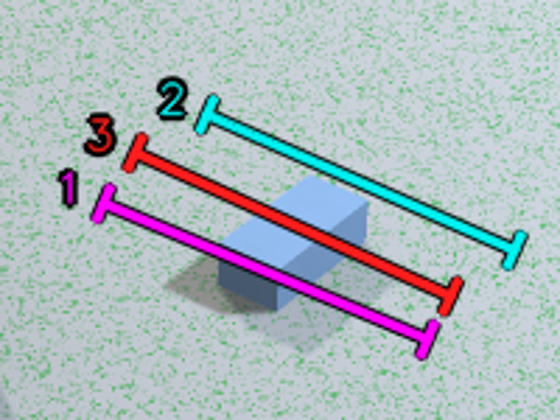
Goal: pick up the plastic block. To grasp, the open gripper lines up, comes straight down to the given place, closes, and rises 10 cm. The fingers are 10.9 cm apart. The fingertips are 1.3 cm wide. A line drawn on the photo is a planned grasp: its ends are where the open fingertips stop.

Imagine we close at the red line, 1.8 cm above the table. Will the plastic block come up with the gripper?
No
